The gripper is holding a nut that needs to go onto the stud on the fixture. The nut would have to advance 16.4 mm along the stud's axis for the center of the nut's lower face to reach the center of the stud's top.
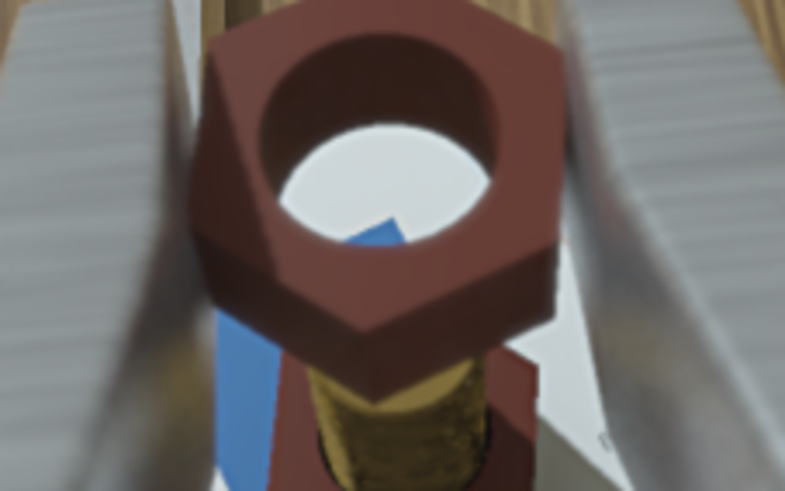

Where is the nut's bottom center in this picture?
(387, 223)
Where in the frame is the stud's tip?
(393, 330)
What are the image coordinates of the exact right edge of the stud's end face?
(483, 320)
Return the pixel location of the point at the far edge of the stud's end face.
(385, 248)
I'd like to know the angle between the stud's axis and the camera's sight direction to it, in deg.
21
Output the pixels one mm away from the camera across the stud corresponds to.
14.7
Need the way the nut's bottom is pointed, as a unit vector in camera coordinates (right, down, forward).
[0.05, 0.49, 0.87]
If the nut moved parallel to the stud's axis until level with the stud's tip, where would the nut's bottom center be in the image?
(398, 328)
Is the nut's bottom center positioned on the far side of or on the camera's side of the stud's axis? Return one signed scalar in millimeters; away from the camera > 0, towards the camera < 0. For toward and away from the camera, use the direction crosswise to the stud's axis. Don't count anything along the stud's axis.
+0.1
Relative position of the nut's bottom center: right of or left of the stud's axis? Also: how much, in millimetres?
0.3 mm right
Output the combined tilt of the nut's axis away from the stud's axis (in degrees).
3
